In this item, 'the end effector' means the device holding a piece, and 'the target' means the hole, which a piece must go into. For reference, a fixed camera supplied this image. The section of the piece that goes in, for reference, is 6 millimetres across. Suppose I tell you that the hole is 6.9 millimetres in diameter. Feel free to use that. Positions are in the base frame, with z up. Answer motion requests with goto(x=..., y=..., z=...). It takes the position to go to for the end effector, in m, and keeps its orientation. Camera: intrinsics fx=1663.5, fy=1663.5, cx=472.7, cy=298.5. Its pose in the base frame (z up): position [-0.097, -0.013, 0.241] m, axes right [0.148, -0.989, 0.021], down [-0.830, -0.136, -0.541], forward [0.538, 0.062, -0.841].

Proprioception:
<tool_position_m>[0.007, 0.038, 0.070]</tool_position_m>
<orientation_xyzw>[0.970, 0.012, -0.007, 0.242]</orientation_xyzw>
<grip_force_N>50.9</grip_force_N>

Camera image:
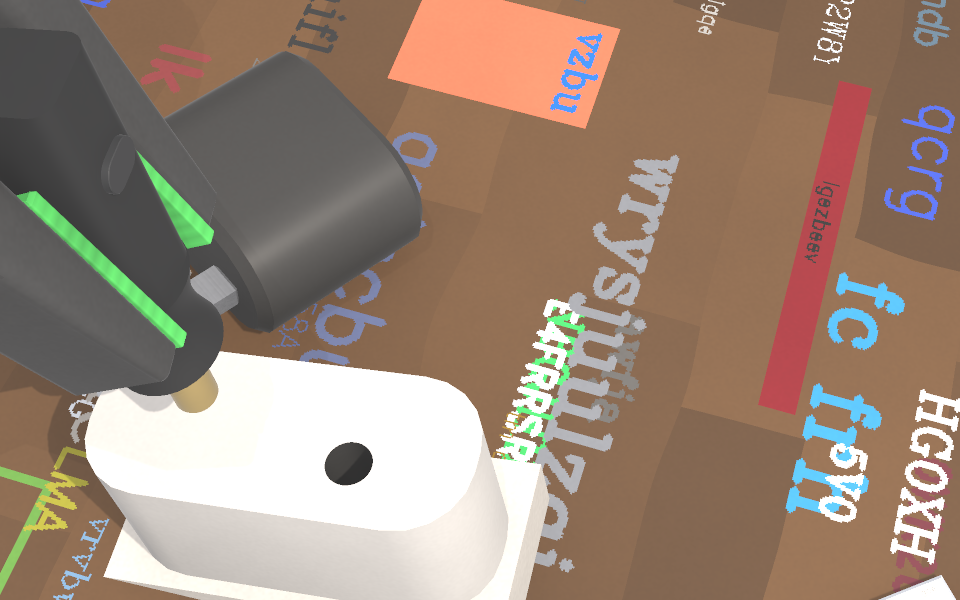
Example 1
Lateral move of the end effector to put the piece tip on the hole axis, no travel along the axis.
goto(x=0.007, y=0.021, z=0.073)

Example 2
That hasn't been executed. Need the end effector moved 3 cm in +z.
goto(x=0.007, y=0.038, z=0.100)
